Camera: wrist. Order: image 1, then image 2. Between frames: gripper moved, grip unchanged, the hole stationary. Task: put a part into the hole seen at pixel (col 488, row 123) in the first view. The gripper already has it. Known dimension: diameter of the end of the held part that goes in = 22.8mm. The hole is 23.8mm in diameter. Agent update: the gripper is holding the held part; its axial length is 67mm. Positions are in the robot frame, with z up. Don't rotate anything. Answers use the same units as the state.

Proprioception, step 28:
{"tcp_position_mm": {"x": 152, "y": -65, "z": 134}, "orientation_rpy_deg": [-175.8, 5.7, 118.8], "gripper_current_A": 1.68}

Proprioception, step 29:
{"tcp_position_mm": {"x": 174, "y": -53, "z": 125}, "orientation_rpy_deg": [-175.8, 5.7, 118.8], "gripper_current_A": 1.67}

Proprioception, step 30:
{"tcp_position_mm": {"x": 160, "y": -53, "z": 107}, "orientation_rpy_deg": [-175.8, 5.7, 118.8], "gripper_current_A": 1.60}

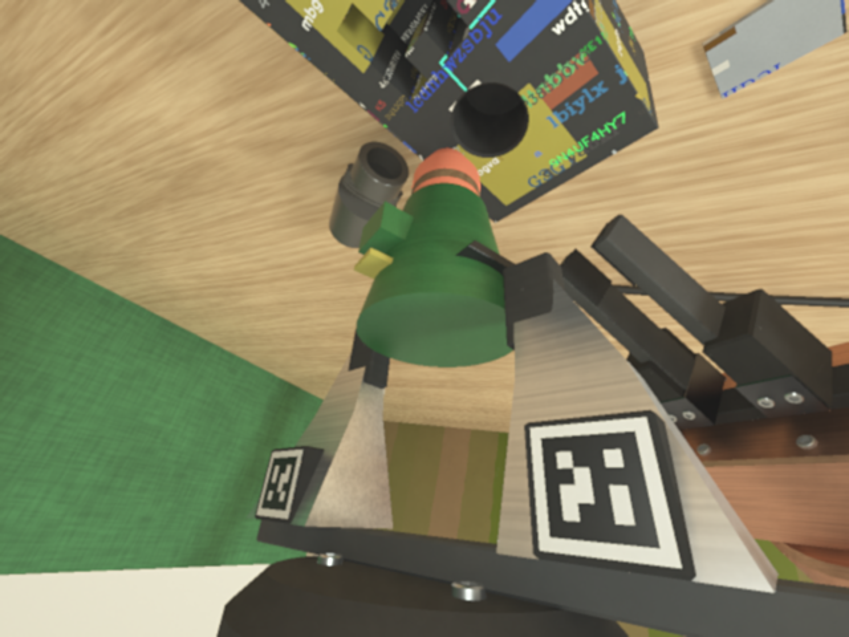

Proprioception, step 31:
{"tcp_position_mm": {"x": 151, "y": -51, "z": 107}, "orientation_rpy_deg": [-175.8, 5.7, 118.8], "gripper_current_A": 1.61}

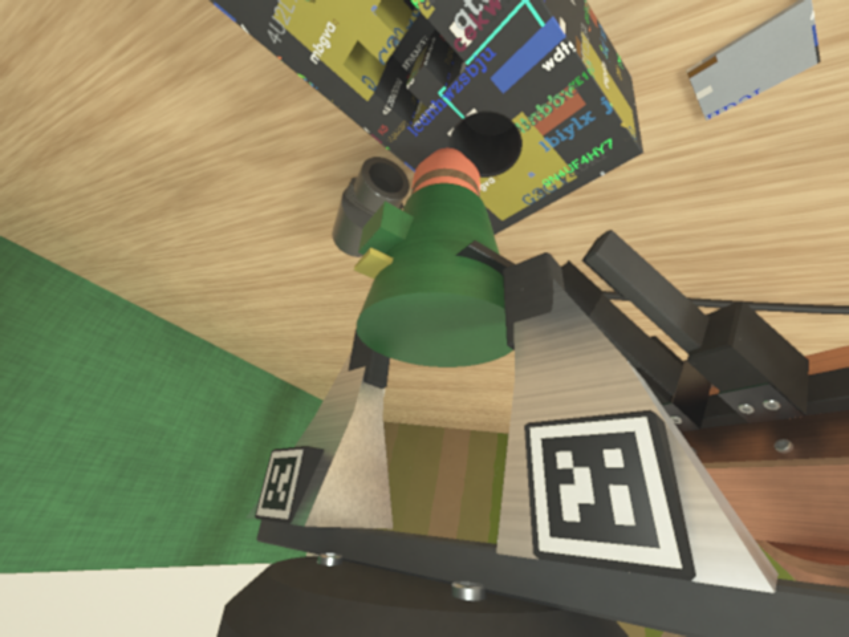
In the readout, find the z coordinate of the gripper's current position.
107
